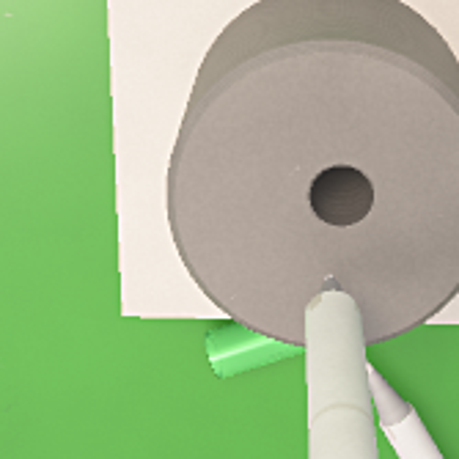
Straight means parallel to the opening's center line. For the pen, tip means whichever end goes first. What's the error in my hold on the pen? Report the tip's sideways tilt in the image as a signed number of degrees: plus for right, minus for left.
-1.6°
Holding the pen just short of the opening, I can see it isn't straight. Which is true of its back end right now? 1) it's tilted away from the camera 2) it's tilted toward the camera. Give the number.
2
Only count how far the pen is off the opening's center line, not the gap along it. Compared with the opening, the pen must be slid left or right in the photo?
Right
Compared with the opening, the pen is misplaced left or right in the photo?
Left
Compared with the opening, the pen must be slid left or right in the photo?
Right
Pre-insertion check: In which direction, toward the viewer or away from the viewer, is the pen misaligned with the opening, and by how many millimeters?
Away from the viewer, 14 mm
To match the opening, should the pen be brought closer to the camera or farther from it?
Closer
